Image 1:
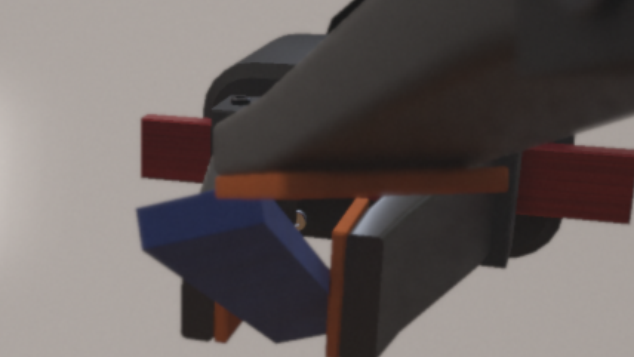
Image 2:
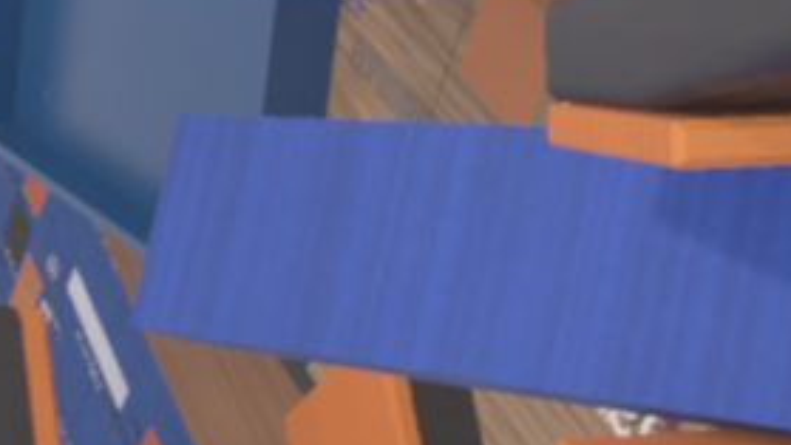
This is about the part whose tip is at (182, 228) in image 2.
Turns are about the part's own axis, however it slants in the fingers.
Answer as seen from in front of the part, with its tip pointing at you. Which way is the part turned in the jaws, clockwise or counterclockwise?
counterclockwise
